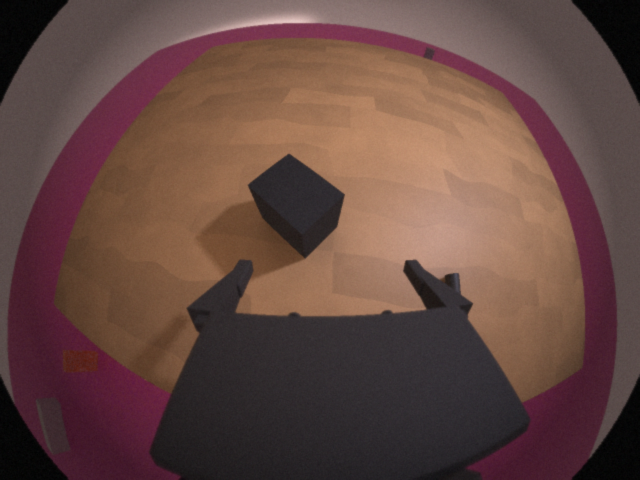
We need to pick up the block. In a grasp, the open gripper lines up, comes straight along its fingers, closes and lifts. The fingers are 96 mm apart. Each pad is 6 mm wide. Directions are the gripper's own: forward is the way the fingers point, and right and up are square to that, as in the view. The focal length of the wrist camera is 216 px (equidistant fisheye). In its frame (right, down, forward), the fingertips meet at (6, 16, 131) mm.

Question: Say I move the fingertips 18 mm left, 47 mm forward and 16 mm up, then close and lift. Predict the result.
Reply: It slips out as the fingers close.
